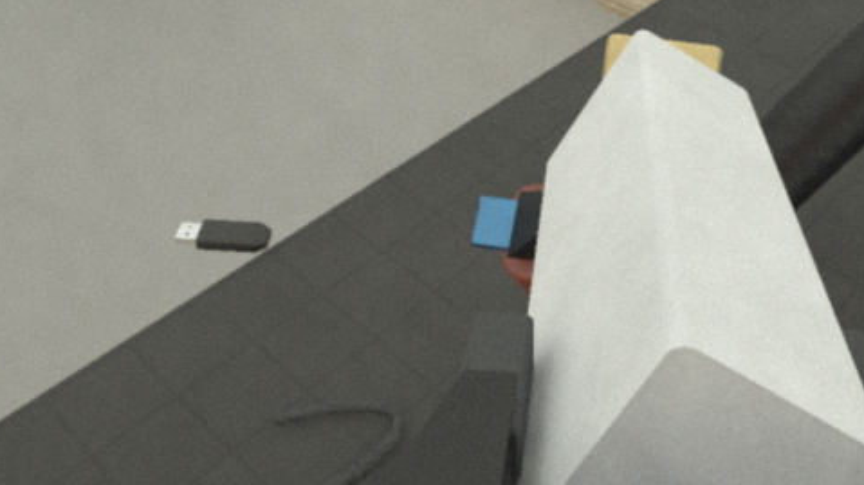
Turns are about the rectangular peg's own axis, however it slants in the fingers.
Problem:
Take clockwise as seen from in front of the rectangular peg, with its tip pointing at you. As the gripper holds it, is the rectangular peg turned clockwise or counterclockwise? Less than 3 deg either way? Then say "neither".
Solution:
Counterclockwise

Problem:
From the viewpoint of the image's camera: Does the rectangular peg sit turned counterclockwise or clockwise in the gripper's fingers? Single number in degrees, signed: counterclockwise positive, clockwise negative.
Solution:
-31

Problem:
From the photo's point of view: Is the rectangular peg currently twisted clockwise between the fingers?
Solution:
Yes
